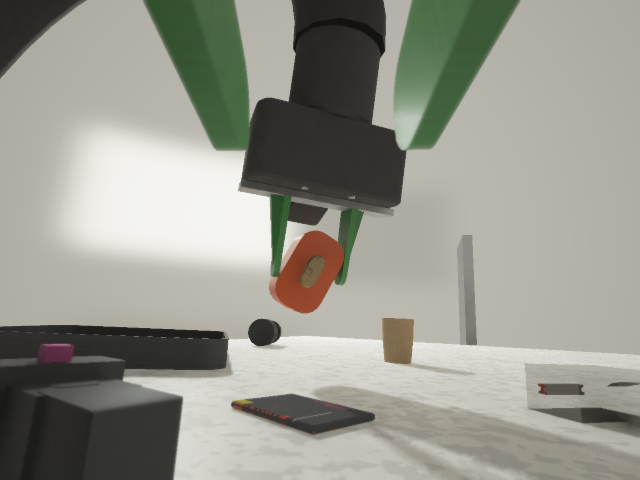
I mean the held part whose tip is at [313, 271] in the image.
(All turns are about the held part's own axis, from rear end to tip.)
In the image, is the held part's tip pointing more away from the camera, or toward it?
toward
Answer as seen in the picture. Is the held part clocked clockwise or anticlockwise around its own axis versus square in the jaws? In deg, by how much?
clockwise, 23°
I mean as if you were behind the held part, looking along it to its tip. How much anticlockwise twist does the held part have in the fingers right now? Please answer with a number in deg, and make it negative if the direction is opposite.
+23
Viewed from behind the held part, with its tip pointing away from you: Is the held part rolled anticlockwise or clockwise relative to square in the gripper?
anticlockwise
